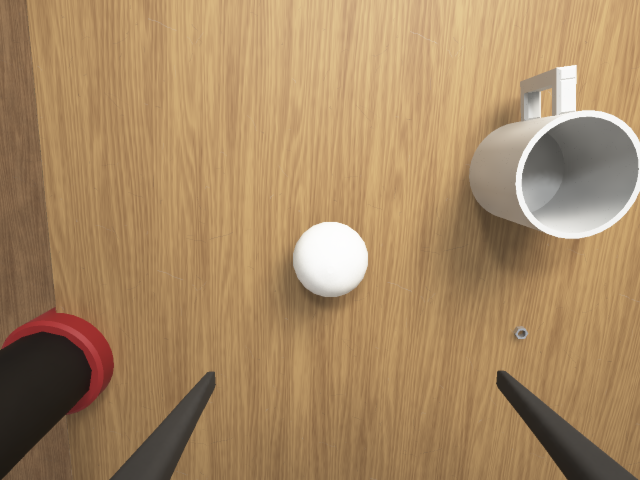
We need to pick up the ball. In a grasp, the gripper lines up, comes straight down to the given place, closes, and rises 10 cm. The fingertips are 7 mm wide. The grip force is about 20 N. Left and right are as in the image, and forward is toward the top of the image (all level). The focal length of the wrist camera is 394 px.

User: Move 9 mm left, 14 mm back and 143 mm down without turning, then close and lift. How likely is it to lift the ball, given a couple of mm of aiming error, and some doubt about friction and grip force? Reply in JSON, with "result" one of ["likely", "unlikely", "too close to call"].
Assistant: {"result": "unlikely"}

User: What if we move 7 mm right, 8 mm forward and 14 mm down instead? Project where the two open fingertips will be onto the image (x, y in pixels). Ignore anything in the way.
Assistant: [242, 340] and [502, 339]

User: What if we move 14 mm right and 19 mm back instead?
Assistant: [256, 425] and [530, 424]
